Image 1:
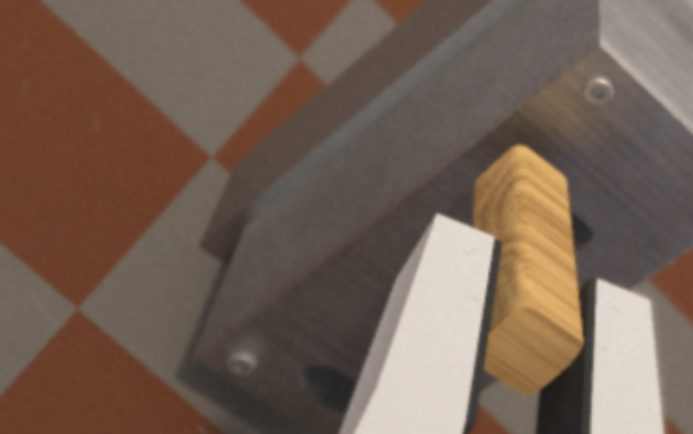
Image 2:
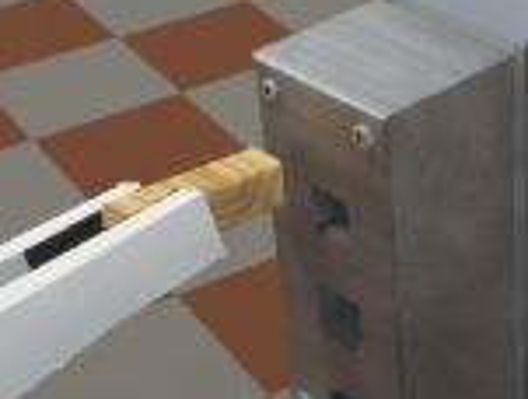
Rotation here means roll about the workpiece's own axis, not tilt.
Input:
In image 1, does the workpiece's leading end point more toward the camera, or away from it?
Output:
Away

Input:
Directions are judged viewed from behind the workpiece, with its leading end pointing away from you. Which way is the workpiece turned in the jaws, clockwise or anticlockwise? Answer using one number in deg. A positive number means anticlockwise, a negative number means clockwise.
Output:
-17
